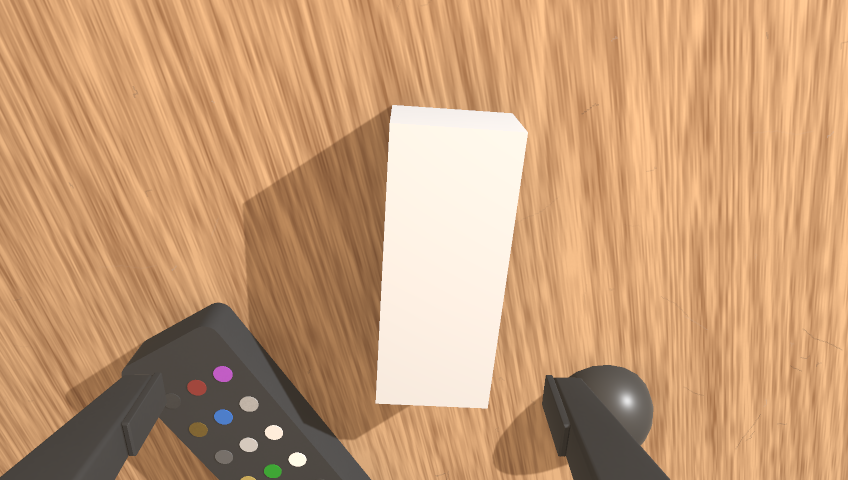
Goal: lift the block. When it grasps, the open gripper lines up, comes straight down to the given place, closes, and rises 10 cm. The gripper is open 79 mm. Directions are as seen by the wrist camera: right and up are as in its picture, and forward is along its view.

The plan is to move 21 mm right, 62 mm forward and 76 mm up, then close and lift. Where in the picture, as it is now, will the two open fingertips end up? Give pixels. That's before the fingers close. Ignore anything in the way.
(318, 96) and (567, 101)

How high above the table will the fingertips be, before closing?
9 mm

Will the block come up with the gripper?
No
